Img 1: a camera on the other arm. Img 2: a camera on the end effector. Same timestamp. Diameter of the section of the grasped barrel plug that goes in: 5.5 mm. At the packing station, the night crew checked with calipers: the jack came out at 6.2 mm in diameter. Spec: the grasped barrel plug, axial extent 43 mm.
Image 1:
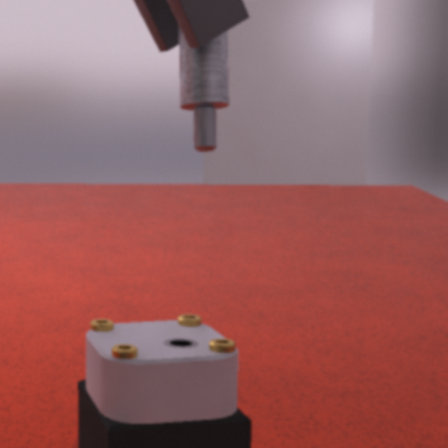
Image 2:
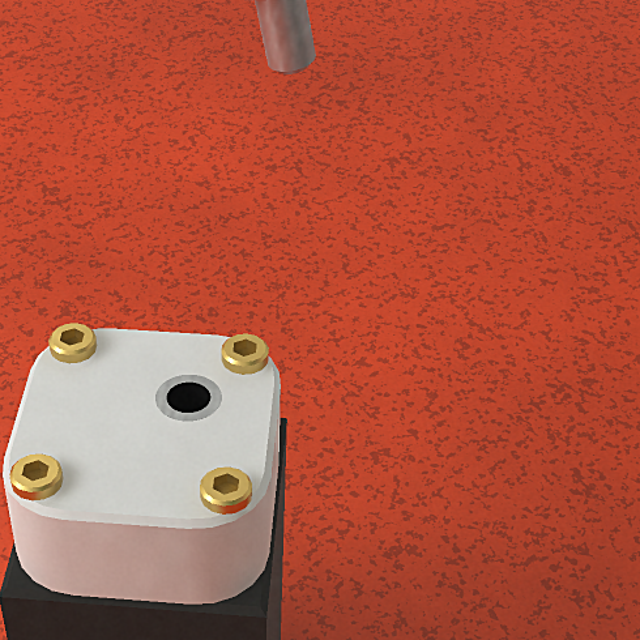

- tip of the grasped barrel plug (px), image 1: (205, 150)
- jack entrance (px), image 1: (181, 343)
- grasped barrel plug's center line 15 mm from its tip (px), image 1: (204, 90)
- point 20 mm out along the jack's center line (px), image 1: (181, 270)
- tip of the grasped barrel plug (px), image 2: (293, 65)
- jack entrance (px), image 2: (188, 397)
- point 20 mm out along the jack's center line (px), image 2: (184, 287)
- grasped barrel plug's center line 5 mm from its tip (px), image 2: (285, 25)
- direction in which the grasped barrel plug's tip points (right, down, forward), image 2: [0.20, 0.74, 0.64]
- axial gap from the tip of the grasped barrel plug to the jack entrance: 52.6 mm
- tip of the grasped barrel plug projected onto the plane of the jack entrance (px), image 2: (284, 398)
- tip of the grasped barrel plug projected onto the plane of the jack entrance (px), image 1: (202, 358)

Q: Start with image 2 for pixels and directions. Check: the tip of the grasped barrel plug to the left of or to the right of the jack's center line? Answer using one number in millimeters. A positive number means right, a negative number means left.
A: 13.3

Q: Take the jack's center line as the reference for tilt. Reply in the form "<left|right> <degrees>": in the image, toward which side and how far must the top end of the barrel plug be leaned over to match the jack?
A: right 11.2

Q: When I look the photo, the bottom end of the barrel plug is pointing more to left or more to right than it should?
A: right

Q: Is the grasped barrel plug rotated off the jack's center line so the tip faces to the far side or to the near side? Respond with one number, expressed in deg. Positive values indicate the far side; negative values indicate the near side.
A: -3.4
